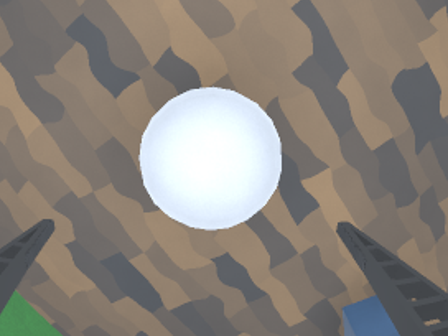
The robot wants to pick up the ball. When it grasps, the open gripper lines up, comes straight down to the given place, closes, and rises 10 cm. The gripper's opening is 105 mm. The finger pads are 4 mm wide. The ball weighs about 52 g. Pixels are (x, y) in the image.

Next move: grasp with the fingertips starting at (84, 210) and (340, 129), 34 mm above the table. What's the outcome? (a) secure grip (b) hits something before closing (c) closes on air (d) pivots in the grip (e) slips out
a
